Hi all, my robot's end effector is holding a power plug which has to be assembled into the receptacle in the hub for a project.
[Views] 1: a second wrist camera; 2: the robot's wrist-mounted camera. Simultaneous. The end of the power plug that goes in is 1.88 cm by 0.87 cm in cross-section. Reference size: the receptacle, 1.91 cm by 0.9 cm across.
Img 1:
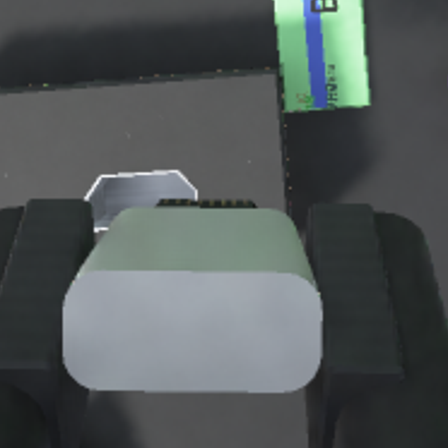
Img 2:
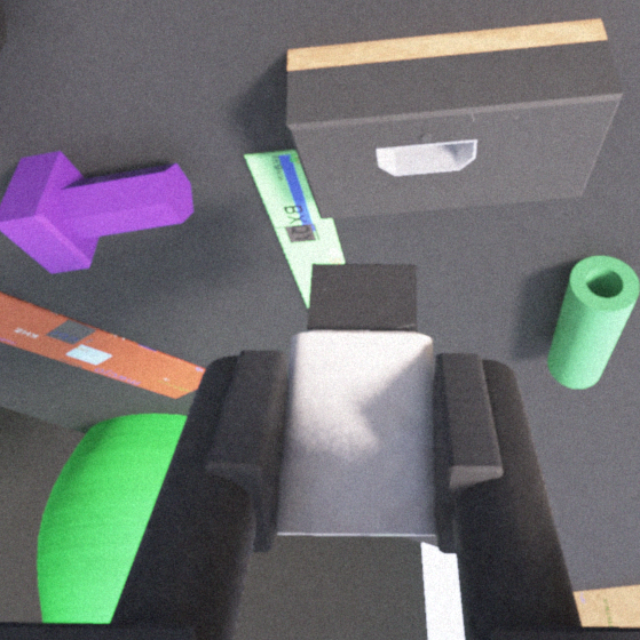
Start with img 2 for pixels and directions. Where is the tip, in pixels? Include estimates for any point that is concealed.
(364, 273)
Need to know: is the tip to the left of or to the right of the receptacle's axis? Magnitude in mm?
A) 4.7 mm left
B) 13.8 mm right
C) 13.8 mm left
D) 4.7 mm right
C
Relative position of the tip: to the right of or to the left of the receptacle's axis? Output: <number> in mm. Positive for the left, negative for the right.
13.8
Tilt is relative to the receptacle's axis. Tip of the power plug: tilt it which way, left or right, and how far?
4° to the left
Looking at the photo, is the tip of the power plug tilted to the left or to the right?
To the right.
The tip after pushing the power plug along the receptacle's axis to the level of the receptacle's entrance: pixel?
(359, 163)
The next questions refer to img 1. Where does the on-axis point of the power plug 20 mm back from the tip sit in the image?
(201, 264)
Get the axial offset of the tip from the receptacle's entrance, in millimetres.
25.0
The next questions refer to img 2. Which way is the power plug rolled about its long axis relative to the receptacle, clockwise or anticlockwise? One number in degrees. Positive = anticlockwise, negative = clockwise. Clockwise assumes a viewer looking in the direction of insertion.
-5
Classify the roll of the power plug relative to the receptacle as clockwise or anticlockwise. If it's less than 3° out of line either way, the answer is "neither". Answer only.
Clockwise
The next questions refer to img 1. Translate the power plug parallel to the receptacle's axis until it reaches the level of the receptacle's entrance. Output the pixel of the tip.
(219, 197)
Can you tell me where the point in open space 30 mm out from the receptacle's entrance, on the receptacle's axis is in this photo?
(104, 239)
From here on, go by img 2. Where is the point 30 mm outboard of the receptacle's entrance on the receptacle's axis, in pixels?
(440, 293)
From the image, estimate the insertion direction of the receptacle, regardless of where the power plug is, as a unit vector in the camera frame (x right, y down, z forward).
[-0.06, -0.90, 0.44]
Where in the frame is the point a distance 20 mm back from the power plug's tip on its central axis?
(361, 378)
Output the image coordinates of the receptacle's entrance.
(426, 159)
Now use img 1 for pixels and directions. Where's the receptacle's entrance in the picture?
(141, 200)
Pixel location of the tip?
(205, 228)
